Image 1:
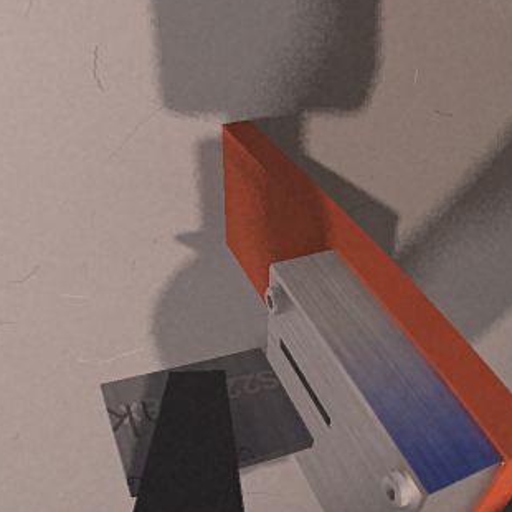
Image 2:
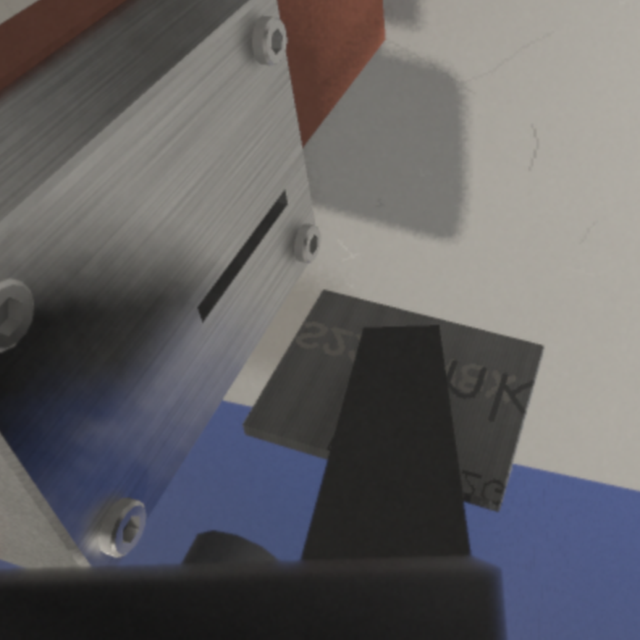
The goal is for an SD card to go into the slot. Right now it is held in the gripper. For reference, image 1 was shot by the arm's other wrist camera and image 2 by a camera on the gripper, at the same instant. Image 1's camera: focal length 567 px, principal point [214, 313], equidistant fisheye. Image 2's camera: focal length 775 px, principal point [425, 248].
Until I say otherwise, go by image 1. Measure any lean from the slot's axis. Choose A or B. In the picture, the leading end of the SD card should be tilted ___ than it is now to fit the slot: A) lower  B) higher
B
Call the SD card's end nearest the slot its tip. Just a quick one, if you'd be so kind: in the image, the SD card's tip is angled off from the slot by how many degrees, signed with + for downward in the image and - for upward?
+2°
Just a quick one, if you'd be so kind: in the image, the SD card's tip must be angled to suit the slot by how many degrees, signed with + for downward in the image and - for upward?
-2°
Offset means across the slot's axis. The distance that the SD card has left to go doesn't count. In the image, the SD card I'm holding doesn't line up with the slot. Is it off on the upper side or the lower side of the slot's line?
lower
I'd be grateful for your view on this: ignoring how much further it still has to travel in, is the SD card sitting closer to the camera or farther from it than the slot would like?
closer
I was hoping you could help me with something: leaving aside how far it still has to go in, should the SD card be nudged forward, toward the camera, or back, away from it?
back
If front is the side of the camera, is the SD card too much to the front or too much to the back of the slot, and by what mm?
Too much to the front, 12.5 mm.
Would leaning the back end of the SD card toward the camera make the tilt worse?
Yes
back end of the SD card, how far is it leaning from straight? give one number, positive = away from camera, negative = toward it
-3°
